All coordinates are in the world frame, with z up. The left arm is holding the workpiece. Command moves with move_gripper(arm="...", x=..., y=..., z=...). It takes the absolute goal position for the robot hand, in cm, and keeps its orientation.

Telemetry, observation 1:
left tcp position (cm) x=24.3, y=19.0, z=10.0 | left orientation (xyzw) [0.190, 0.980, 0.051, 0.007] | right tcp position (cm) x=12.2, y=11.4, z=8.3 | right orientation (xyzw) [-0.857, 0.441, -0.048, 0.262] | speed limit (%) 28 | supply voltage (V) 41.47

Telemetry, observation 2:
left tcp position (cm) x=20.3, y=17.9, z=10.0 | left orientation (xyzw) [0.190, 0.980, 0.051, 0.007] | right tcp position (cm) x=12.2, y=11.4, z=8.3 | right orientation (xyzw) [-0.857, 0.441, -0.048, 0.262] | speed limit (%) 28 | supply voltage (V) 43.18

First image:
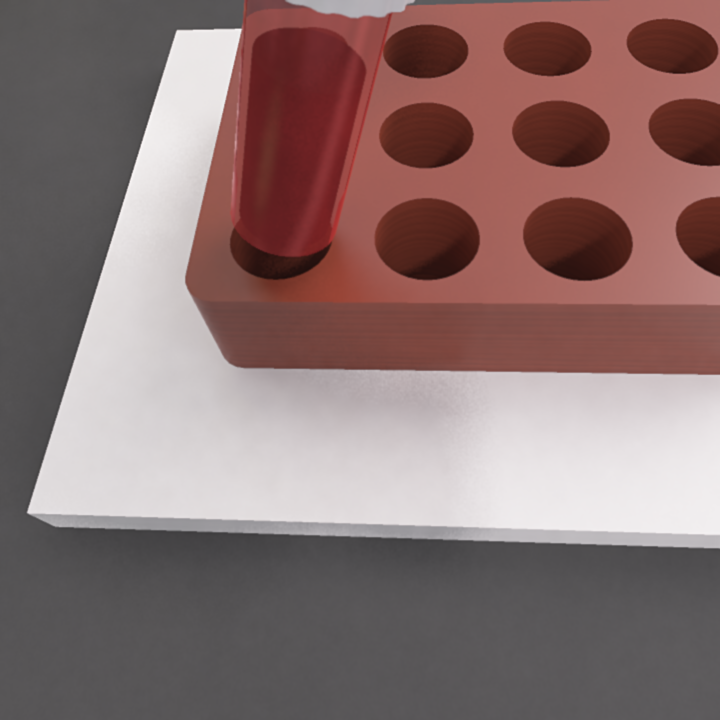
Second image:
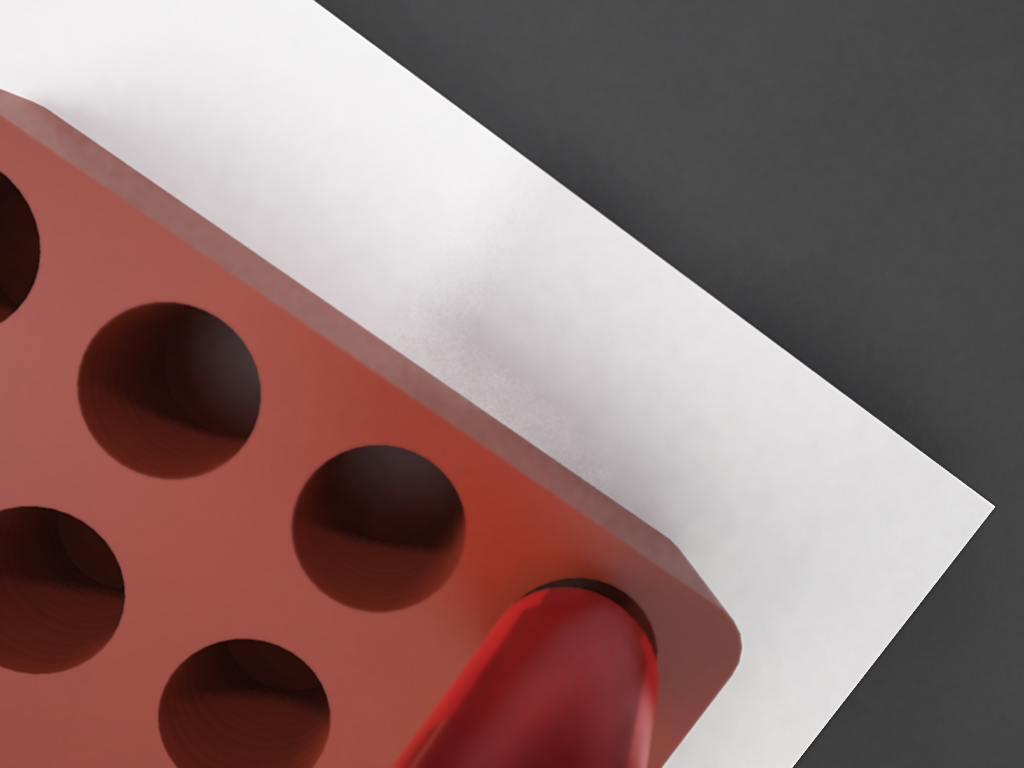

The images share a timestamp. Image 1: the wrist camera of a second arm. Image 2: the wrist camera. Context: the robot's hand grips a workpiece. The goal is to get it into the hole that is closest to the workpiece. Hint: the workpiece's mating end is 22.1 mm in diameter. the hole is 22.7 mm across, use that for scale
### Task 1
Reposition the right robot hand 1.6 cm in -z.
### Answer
move_gripper(arm="right", x=12.2, y=11.4, z=6.7)

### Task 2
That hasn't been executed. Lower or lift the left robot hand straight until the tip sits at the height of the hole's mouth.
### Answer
move_gripper(arm="left", x=20.3, y=17.9, z=9.4)

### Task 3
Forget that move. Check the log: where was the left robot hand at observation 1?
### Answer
x=24.3, y=19.0, z=10.0
